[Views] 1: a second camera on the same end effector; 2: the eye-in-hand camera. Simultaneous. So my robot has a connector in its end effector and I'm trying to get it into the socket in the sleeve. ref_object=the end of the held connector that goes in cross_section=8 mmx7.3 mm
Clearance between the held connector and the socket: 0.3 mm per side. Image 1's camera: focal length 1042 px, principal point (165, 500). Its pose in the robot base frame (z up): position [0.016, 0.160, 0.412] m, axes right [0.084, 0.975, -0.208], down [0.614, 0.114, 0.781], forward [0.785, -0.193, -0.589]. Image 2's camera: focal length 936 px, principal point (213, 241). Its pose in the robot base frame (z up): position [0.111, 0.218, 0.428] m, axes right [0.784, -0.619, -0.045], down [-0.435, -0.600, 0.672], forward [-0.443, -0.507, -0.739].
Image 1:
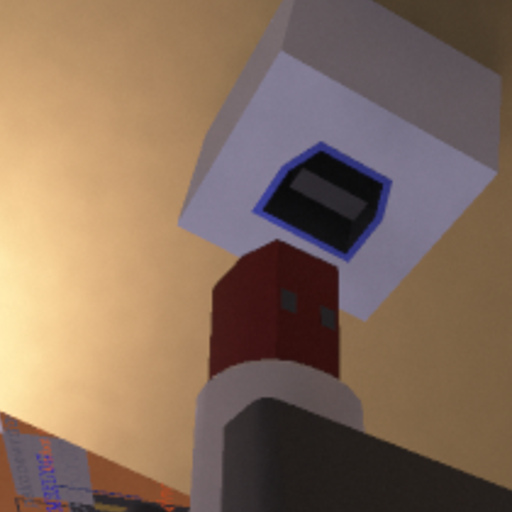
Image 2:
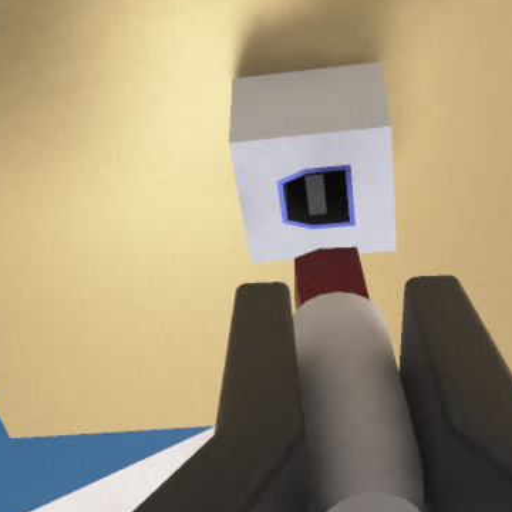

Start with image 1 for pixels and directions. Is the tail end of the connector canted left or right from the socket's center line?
right

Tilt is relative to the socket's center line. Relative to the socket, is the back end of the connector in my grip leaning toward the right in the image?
Yes
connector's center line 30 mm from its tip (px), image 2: (356, 455)
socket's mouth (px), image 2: (316, 199)
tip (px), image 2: (324, 275)

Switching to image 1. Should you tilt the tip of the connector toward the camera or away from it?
away

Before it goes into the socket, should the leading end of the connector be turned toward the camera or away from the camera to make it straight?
away
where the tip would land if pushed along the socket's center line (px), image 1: (299, 190)
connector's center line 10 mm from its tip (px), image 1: (279, 381)
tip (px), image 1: (280, 277)
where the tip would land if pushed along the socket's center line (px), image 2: (321, 213)
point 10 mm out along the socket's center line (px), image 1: (312, 277)
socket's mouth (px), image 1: (327, 200)

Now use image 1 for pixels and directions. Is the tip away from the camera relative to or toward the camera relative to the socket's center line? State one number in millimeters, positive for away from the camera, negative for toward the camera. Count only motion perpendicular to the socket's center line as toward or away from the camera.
-0.5

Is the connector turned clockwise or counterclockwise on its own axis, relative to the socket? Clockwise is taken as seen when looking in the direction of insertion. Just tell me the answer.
clockwise

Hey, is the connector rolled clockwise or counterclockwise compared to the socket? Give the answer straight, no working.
clockwise

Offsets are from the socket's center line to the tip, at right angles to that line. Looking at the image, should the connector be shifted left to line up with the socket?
No

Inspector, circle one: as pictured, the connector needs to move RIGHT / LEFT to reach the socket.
Right

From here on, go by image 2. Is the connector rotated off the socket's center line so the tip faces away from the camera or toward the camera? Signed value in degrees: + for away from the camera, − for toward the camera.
11.0

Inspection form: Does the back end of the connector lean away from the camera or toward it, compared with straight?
The back end leans 11.0° toward the camera.

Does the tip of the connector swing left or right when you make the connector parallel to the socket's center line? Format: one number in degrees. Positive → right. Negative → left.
3.5

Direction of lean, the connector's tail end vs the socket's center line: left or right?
right
